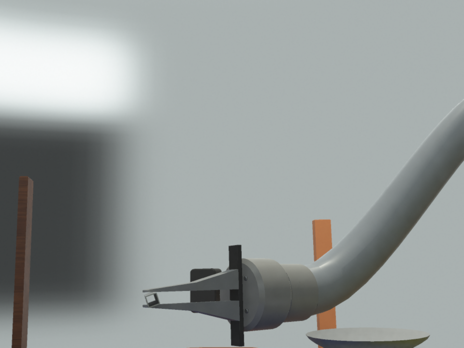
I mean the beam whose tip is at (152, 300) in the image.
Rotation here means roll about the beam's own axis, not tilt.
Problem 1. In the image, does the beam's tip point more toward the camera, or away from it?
toward
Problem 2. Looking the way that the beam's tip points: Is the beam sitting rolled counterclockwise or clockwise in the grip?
clockwise
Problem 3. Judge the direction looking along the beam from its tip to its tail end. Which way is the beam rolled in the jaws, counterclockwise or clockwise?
counterclockwise
